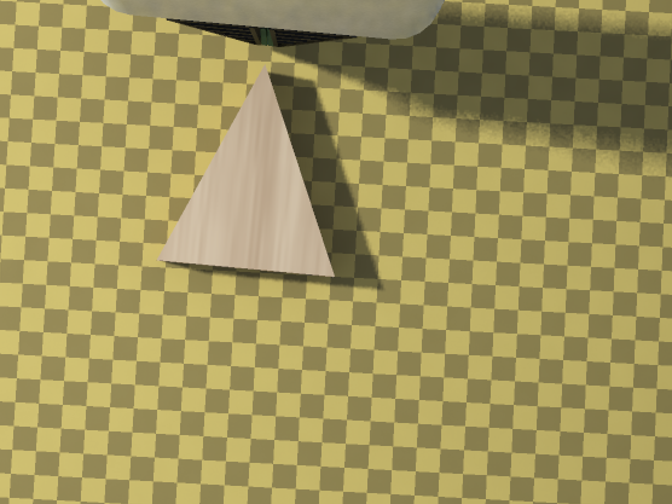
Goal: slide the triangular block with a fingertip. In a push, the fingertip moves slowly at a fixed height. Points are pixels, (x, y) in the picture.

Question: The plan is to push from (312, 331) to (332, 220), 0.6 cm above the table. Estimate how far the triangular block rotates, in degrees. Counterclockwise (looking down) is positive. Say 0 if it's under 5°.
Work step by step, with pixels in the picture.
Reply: In the picture, it goes mostly up.
The center of mass is at (252, 201).
The push's line passes right of the center of mass.
Pushing up, right of the center of mass, turns it counterclockwise.
Answer: 37
